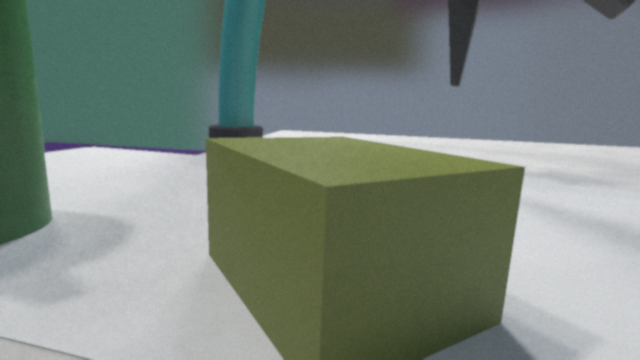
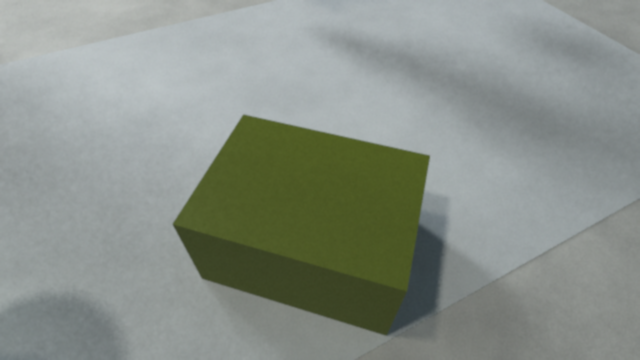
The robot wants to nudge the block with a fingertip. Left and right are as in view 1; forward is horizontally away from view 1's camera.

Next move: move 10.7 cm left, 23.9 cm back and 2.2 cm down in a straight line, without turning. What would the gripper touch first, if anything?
Nothing
